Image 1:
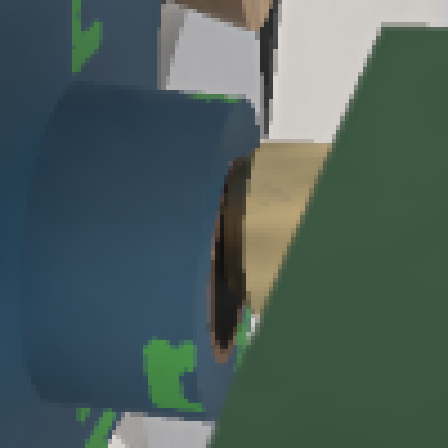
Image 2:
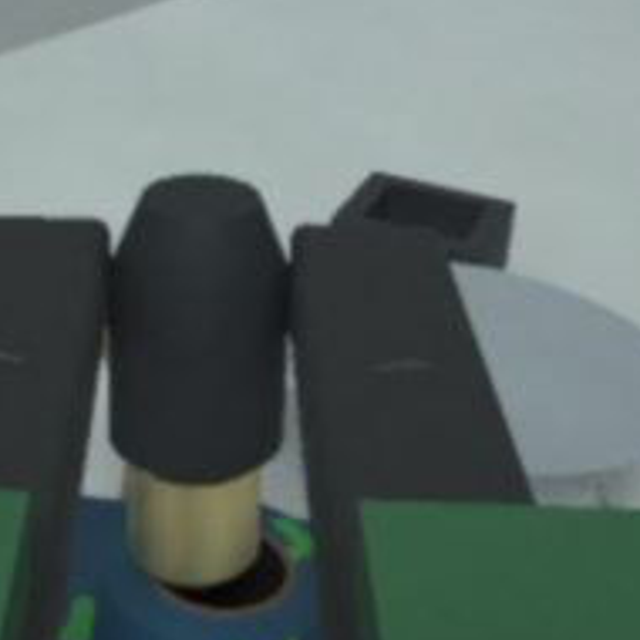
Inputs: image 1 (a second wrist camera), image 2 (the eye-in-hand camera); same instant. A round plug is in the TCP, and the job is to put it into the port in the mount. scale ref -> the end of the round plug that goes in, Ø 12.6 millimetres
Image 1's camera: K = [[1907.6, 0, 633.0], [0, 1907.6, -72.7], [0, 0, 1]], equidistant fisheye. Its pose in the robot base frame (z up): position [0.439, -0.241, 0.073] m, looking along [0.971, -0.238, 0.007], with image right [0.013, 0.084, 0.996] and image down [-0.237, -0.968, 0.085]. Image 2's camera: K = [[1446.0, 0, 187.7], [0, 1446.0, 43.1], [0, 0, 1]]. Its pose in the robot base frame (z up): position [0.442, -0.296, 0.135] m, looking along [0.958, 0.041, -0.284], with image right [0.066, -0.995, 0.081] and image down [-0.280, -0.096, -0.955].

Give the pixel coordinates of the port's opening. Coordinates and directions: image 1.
[230, 260]
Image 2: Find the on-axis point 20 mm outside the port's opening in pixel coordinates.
[237, 381]
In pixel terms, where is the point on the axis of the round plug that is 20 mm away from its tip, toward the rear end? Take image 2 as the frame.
[197, 373]
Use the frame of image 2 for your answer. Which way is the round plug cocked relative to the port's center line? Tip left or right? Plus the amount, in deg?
Right, 3°
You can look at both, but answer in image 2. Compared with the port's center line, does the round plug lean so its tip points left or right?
Right
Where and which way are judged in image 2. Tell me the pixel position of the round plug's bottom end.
[192, 558]
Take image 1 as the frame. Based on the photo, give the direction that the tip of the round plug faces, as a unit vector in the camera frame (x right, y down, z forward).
[-1.00, -0.03, 0.01]
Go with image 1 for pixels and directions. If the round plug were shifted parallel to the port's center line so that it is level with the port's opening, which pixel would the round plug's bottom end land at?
[231, 227]
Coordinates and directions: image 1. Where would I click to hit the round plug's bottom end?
[237, 227]
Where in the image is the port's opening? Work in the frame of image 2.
[219, 565]
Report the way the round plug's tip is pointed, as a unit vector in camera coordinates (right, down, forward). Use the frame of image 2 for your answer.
[-0.02, 0.96, 0.28]
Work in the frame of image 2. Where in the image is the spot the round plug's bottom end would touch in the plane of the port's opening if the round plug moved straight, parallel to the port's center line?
[192, 562]
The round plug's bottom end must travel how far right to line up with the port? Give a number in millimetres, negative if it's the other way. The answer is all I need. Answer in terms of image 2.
+3
